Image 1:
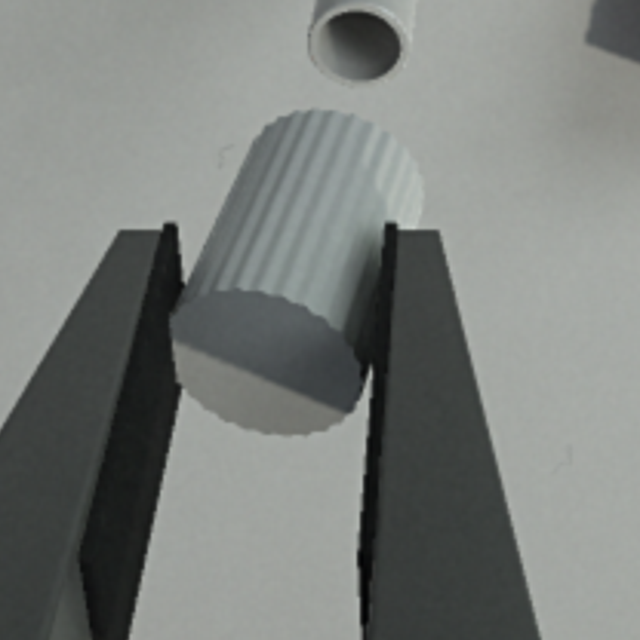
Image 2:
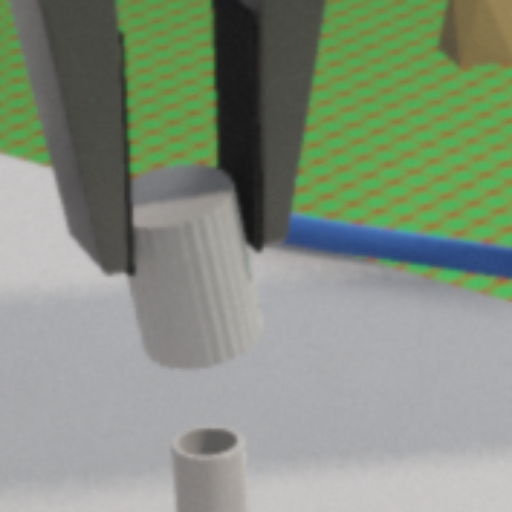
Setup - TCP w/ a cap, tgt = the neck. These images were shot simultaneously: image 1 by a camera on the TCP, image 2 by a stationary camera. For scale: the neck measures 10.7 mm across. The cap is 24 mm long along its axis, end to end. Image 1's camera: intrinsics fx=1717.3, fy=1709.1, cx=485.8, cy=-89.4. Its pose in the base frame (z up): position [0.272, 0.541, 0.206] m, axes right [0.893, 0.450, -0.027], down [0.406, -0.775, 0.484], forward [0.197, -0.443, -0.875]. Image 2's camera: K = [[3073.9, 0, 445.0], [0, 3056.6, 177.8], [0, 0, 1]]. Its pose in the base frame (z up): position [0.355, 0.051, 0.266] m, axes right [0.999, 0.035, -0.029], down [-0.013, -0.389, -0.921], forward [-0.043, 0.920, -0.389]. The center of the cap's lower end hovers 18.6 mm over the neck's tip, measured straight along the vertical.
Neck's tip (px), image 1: (358, 46)
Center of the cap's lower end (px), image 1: (335, 180)
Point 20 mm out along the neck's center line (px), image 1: (338, 164)
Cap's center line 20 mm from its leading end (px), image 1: (274, 334)
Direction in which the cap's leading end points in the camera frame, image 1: [0.19, -0.53, 0.83]
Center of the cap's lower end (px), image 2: (203, 335)
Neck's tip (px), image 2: (207, 441)
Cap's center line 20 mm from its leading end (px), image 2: (176, 216)
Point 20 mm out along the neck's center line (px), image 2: (199, 318)
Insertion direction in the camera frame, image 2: [0.03, 0.92, 0.39]
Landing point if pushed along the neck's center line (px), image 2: (211, 451)
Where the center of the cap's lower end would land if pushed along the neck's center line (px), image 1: (354, 70)

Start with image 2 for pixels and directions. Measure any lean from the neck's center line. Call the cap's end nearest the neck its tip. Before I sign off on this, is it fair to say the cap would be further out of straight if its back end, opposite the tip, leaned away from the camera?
No

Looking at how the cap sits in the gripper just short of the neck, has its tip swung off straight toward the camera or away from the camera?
Its tip has swung 6° away from the camera.

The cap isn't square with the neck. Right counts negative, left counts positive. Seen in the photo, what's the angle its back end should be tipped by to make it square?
-8°

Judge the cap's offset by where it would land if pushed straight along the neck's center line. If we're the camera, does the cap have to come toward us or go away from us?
away from us

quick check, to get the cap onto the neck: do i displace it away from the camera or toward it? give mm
away from the camera, 3 mm

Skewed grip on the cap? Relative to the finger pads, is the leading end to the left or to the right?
Right
